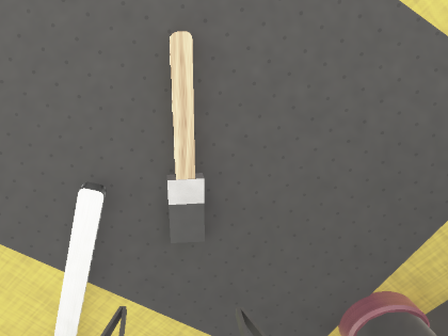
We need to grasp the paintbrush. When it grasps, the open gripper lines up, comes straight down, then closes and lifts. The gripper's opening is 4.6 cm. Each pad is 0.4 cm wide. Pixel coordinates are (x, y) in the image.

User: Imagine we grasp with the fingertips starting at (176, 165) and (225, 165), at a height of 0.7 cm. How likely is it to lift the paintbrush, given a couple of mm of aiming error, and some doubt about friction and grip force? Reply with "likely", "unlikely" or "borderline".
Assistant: borderline
